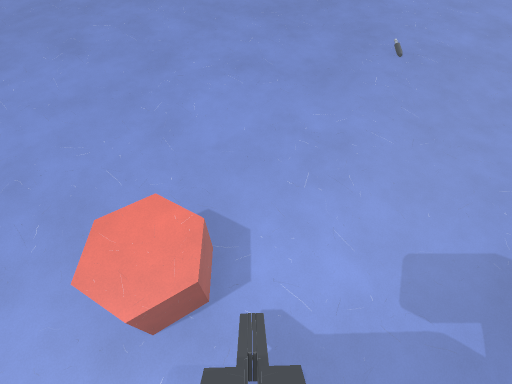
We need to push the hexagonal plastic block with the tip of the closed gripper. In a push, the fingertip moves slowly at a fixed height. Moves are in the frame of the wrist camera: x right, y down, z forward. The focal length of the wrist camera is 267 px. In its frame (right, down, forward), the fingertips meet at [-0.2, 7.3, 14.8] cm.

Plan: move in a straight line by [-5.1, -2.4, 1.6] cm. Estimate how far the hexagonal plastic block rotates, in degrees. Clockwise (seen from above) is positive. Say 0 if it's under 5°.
0

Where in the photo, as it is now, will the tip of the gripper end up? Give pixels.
[169, 272]

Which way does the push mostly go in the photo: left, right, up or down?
left

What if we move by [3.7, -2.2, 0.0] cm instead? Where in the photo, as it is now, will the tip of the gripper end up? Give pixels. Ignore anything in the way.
[319, 283]

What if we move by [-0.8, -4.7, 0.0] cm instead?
[238, 239]

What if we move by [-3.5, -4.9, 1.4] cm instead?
[195, 232]

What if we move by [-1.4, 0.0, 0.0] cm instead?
[225, 324]
